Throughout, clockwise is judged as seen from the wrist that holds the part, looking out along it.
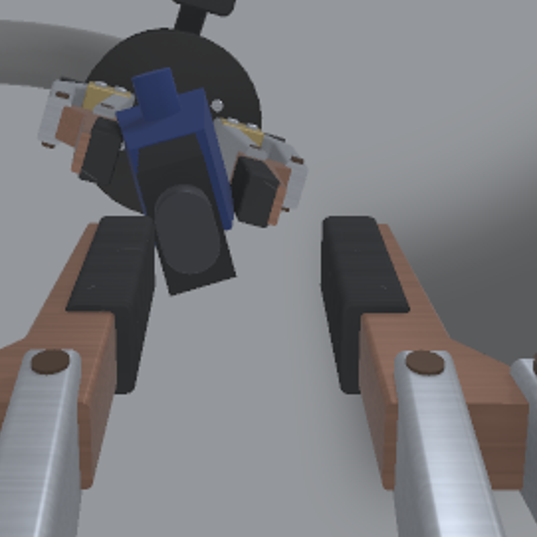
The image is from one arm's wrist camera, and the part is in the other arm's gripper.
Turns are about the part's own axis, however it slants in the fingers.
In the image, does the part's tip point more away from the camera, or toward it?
toward

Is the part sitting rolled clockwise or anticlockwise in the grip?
clockwise

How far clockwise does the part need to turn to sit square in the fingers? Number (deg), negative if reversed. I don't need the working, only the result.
-31
